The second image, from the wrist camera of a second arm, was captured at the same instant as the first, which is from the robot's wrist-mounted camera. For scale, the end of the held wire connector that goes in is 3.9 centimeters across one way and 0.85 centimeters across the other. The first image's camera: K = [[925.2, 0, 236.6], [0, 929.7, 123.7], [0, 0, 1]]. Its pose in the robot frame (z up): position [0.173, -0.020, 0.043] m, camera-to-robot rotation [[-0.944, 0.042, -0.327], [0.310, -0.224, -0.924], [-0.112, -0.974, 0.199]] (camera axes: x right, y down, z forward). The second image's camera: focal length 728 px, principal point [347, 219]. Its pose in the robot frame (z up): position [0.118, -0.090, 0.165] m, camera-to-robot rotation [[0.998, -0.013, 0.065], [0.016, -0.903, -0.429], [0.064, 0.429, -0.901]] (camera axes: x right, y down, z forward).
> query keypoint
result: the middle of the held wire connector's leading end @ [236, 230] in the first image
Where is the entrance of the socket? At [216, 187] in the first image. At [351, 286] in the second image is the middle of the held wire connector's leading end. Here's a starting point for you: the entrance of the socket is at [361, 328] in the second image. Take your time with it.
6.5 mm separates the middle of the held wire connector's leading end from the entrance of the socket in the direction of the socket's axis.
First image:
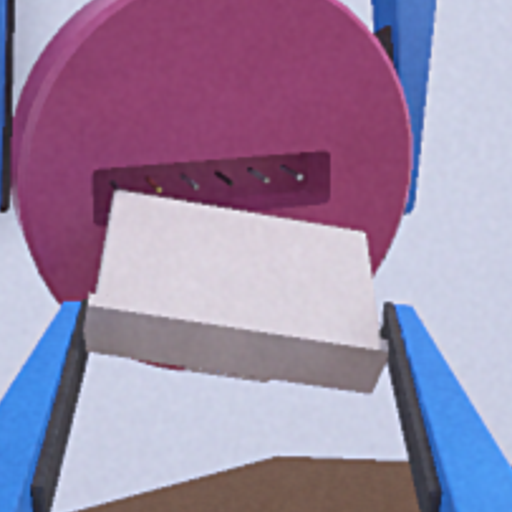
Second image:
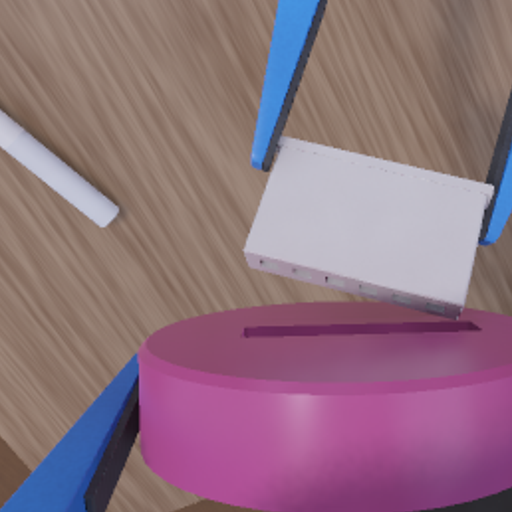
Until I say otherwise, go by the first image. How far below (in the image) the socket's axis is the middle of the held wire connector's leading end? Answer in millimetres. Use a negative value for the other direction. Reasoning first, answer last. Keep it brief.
Leading end at [236, 230], socket at [216, 187]
Gap along the axis ≈ 6.5 mm
Pushed straight in, it lands at [223, 219]
Its miss has a component of 32.6 px down in the image
Scale that way ≈ 6.09 px/mm
Offset = 32.6 / 6.09 = 5.4 mm
Answer: 5.4

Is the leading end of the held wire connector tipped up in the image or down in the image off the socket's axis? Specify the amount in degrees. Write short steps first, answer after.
Leading end at [236, 230]
20 mm back along its center line: [235, 330]
If it were straight, that would be at [286, 273]
The difference has a component of 59.6 px down in the image
At about 7.06 px/mm, that's 59.6 / 7.06 = 8.4 mm
Its tail end leans asin(8.4 / 20) = 25° that way, so its leading end points up in the image
Answer: Up, 25°

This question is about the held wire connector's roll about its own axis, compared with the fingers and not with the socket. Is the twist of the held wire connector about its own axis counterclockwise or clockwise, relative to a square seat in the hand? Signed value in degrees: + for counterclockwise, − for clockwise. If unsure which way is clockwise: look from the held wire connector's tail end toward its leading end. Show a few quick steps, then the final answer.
Across its leading end, its midline runs from [110, 209] to [358, 251]
Square in the fingers, that would run from [110, 229] to [363, 232]
So it's rolled about 12° clockwise
Answer: -12

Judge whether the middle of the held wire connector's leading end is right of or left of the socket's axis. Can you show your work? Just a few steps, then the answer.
Leading end at [236, 230], socket at [216, 187]
Gap along the axis ≈ 6.5 mm
Pushed straight in, it lands at [223, 219]
Its miss has a component of 6.8 px right
Scale that way ≈ 5.98 px/mm
Offset = 6.8 / 5.98 = 1.1 mm
Answer: Right

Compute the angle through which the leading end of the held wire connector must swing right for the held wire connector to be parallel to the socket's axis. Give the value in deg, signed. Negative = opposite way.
-18

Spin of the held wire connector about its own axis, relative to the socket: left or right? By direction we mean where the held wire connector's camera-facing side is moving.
Right

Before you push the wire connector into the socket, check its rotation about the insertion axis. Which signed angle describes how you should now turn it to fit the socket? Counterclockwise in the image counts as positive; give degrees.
+8°
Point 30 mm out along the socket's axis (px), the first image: [288, 242]
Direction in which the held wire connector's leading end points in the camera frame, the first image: [0.01, -0.58, 0.81]
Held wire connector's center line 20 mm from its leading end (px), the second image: [379, 188]
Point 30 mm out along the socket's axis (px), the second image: [359, 150]
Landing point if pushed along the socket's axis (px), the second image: [351, 323]

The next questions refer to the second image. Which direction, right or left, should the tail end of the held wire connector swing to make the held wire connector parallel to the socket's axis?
Left
